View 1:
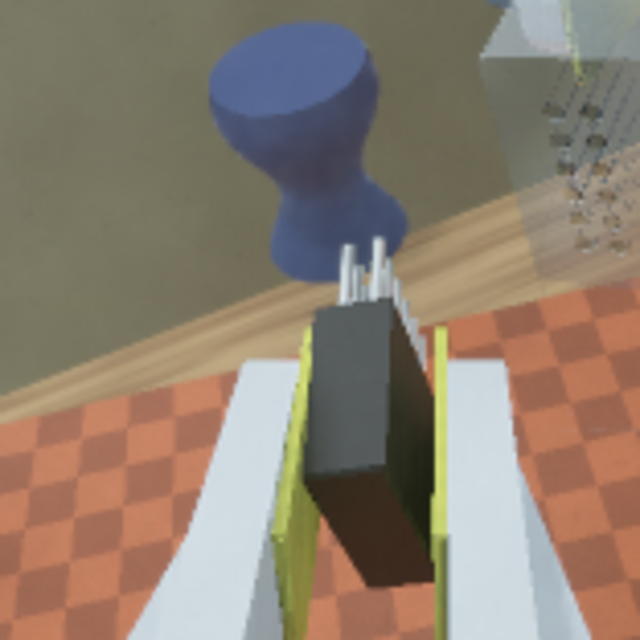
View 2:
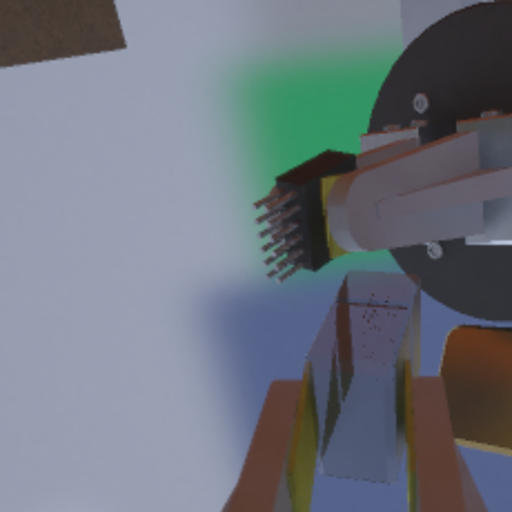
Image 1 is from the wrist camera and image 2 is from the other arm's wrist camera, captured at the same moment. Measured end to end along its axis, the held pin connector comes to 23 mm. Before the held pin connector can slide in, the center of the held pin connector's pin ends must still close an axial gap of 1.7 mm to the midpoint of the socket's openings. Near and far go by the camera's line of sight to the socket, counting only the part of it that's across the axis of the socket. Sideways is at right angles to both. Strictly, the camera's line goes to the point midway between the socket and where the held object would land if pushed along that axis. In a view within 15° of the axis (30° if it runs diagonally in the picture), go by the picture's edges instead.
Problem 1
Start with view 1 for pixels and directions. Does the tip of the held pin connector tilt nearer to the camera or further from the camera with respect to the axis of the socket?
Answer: Further
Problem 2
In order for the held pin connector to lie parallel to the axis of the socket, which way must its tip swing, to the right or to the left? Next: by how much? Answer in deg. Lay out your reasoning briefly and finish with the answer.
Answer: Tip at (386,295)
20 mm back along its center line: (376,503)
If it were straight, that would be at (280,495)
The difference has a component of 90.9 px to the right
At about 13.71 px/mm, that's 90.9 / 13.71 = 6.6 mm
Its rear end leans asin(6.6 / 20) = 19° that way, so its tip points to the left
So: Right, 19°
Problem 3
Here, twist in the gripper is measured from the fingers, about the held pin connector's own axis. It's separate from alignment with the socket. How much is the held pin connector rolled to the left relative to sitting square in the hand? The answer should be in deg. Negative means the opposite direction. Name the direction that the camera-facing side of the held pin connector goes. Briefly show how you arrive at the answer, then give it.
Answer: Across its tip, its midline runs from (365,299) to (406,292)
Square in the fingers, that would run from (365,295) to (407,295)
So it's rolled about 14° to the left
So: 14
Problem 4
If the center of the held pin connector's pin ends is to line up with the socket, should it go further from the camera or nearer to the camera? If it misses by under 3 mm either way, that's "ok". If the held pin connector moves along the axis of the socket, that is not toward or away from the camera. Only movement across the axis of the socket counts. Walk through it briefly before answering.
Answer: View 1: tip at (386,295), socket at (587,183)
View 2: tip at (266,245), socket at (385,330)
Let g be the gap along the axis, d the offset away from view 1's camera, and s the offset to the right in view 1
s ≈ -10.1 mm
In view 1 it looks 15.1 mm out along the axis: 0.74 g + 0.67 d + 0.06 s = 15.1
In view 2 it looks -22.5 mm across the axis (right is positive): -0.73 d + 0.68 s = -22.5
Solving: g = 1.8 mm, d = 21.4 mm
So: Nearer
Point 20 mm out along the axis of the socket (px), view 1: (491,412)
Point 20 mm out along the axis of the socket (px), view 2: (404,271)
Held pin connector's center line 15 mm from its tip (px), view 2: (322,209)
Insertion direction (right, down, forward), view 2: [-0.20, 0.56, -0.80]
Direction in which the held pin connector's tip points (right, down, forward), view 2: [-0.54, 0.52, -0.66]
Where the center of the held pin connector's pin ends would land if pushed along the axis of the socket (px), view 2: (262,250)
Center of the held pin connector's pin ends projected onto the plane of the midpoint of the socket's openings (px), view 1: (394,280)
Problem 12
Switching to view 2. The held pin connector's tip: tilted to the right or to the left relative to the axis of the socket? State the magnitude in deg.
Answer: Left, 18°
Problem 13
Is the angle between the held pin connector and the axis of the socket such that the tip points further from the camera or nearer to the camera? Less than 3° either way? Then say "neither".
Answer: Further
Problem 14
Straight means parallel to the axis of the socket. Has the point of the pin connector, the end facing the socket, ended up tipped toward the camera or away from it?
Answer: Away from it
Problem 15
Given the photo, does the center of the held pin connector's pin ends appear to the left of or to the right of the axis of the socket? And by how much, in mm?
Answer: Left, 23.5 mm
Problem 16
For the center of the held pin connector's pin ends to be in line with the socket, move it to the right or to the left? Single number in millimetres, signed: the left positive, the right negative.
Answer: -23.5
